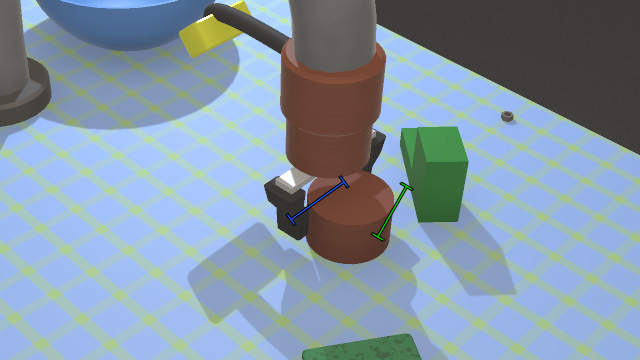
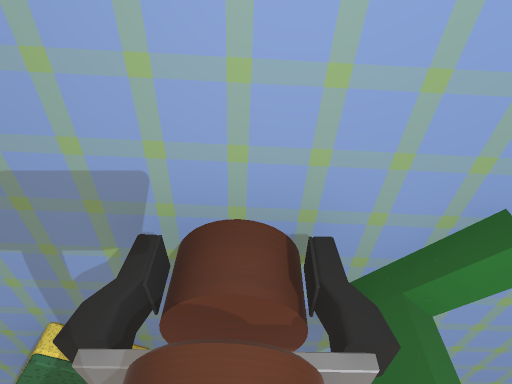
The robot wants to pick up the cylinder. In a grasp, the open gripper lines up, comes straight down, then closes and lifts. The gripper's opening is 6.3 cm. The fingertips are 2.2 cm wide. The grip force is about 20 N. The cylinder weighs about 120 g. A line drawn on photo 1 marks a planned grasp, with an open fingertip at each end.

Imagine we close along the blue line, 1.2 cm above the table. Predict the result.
It slips out as the fingers close.
